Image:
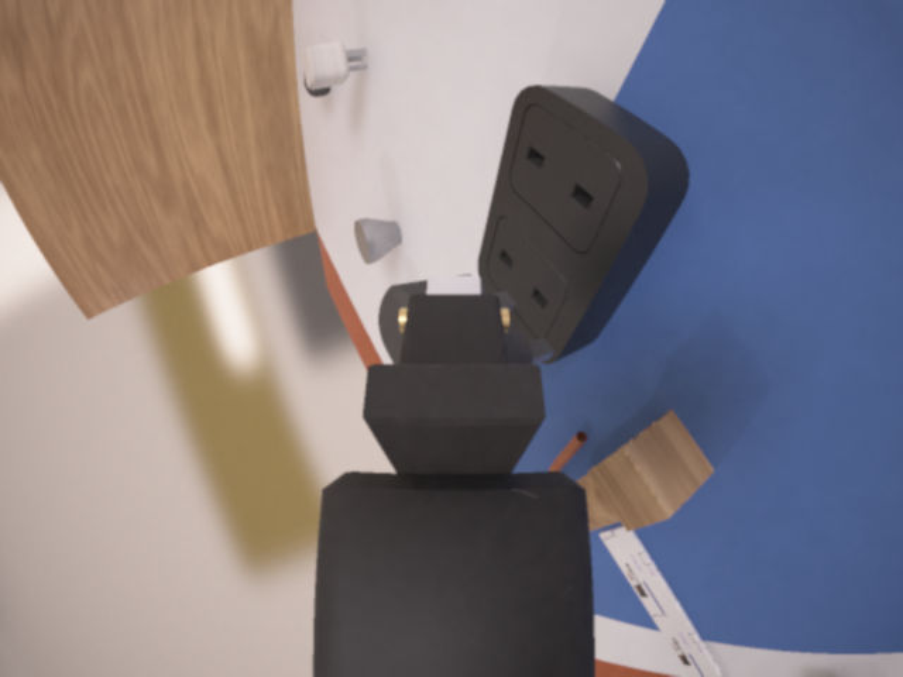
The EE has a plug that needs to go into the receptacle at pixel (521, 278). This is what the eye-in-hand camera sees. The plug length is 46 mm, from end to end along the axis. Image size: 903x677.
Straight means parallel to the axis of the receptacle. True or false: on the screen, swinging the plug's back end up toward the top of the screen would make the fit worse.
True
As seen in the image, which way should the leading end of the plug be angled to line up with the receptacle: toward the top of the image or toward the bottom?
top
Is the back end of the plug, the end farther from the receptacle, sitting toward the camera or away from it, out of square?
Toward the camera
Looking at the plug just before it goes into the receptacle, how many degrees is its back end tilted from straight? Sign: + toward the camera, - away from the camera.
+11°
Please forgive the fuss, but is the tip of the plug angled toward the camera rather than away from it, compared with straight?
No
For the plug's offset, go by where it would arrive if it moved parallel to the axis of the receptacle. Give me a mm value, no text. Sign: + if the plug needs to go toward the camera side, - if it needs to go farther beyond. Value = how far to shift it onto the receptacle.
-9.4
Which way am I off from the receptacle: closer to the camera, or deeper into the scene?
Closer to the camera.
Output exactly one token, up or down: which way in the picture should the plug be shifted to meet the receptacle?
up
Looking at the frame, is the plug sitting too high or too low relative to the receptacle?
Too low
